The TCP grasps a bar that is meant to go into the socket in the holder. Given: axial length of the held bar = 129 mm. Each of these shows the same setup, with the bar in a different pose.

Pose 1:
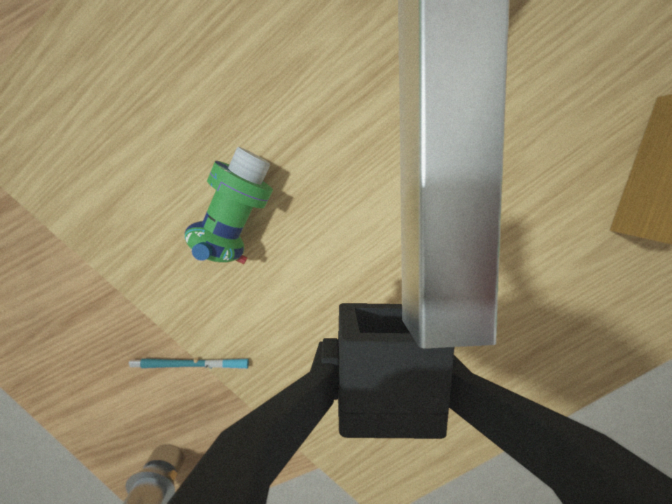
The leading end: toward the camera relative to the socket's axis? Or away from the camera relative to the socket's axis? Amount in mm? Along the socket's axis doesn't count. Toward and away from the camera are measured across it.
toward, 5 mm
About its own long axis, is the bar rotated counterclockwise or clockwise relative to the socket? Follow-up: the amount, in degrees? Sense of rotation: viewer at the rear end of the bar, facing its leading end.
0 deg
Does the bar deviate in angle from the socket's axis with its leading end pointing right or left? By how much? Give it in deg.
right, 4 deg
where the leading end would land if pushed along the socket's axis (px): (443, 332)
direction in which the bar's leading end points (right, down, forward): [0.05, 0.99, 0.15]

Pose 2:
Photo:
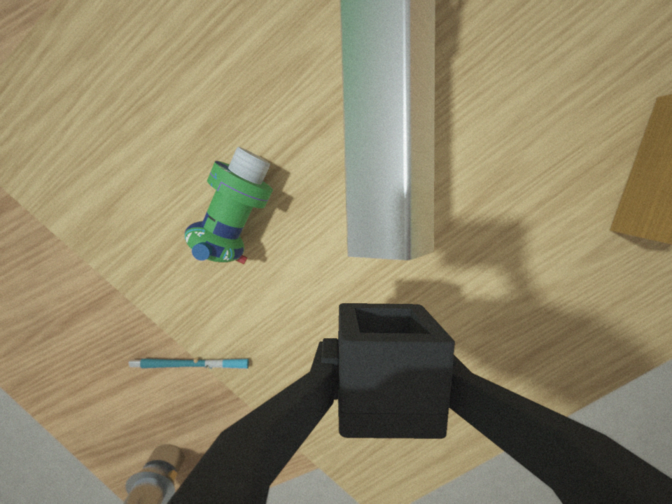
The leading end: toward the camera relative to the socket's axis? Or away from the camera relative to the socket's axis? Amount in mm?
toward, 2 mm
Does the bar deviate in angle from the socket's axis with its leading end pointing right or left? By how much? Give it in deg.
right, 4 deg
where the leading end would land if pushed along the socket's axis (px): (387, 321)
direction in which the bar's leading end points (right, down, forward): [0.04, 0.99, 0.12]

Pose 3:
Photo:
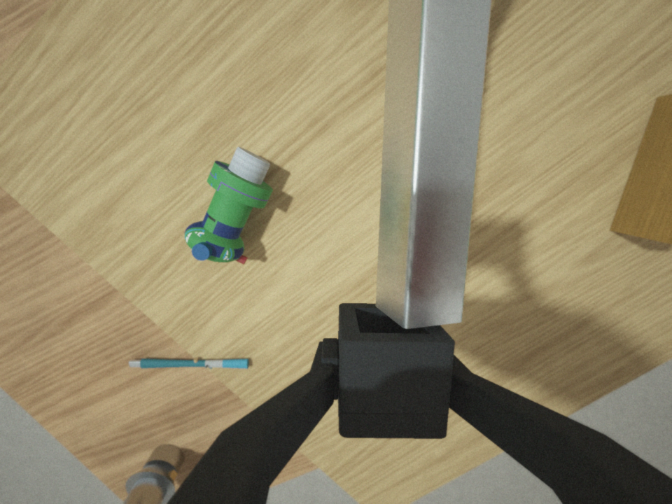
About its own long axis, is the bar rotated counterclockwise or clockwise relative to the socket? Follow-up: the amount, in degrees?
counterclockwise, 17 deg
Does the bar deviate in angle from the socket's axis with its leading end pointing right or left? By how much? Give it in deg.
0 deg
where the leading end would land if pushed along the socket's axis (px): (415, 319)
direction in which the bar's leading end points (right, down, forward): [-0.02, 0.99, 0.15]

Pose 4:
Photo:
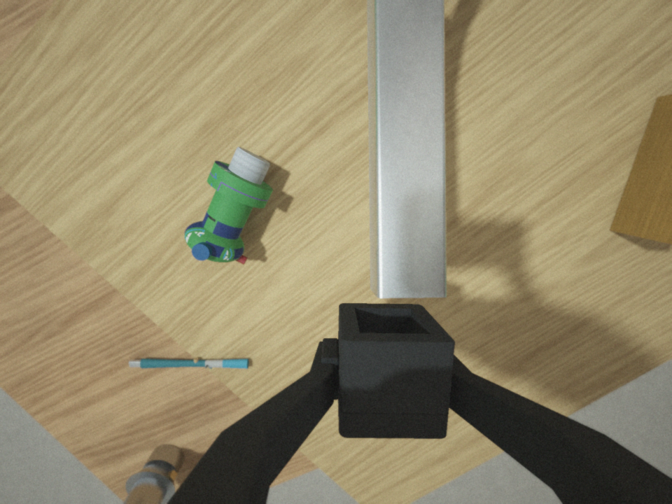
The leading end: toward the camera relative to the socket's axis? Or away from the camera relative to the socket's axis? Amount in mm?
away, 1 mm
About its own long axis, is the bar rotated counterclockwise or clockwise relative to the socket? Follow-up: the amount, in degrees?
clockwise, 2 deg
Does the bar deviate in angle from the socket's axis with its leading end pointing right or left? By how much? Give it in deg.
right, 4 deg
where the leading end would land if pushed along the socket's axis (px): (403, 319)
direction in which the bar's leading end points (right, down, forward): [0.01, 1.00, 0.01]

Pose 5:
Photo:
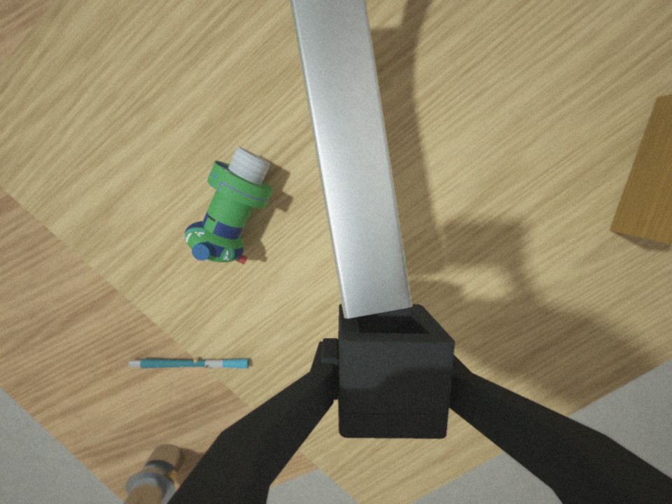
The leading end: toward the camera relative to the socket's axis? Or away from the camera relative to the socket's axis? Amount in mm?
toward, 1 mm
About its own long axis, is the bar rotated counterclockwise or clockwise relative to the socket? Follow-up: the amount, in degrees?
counterclockwise, 1 deg
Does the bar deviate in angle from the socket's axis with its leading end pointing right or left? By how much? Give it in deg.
right, 11 deg
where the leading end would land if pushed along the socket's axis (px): (372, 319)
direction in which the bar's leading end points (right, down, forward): [0.17, 0.98, 0.08]

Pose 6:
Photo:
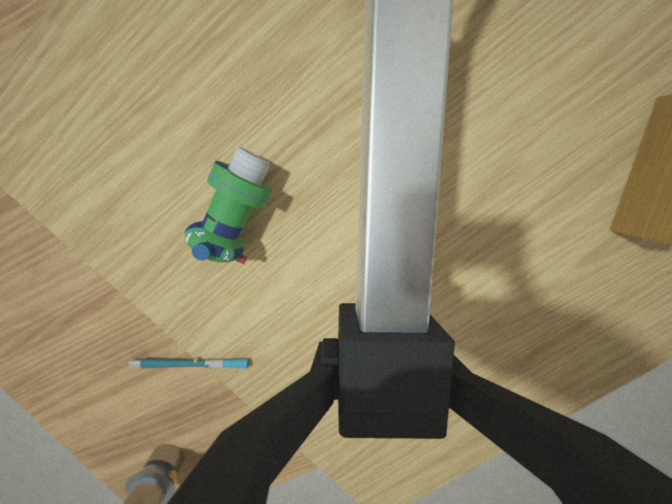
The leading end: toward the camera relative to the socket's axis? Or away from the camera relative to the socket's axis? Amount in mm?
0 mm
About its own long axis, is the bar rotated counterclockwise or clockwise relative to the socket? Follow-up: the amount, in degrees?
0 deg
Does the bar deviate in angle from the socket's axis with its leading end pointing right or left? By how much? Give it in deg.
0 deg
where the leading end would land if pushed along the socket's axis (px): (388, 319)
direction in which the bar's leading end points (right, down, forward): [-0.02, 0.99, 0.15]

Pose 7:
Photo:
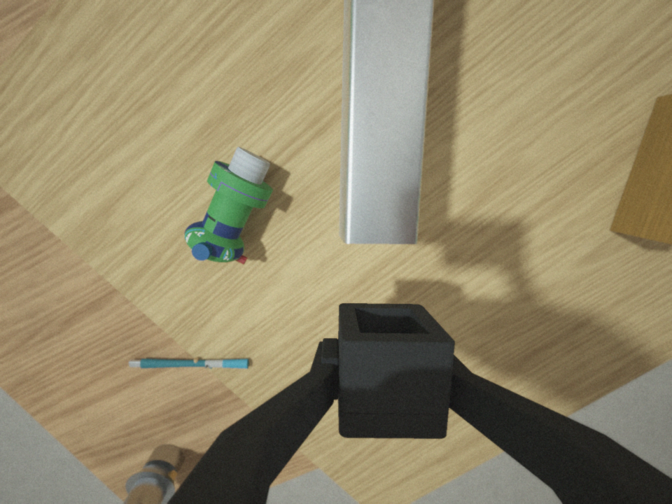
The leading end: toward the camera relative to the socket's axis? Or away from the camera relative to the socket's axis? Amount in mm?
toward, 3 mm
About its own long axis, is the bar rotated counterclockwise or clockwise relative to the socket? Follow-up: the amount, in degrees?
counterclockwise, 3 deg
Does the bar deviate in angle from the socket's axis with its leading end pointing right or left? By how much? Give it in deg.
0 deg
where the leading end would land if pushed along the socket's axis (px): (370, 321)
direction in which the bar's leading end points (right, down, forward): [-0.02, 0.98, 0.17]

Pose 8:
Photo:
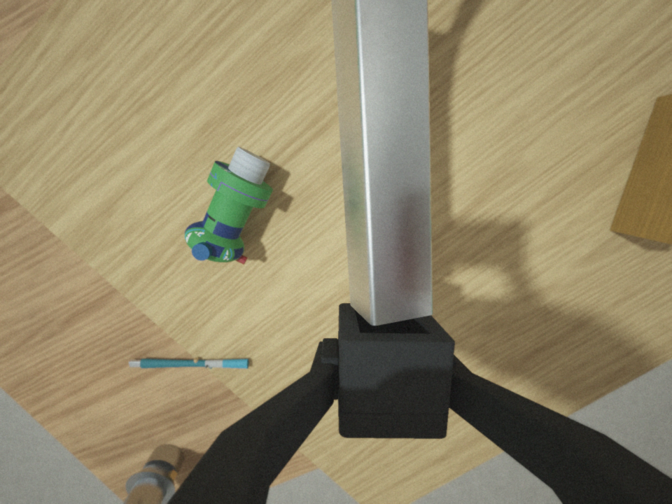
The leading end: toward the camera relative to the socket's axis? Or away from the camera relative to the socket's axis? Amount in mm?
0 mm
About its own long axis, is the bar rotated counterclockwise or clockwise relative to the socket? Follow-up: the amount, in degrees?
counterclockwise, 15 deg
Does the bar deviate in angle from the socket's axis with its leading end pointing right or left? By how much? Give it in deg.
right, 5 deg
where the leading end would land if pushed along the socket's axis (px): (388, 319)
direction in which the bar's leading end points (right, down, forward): [0.07, 0.99, 0.16]
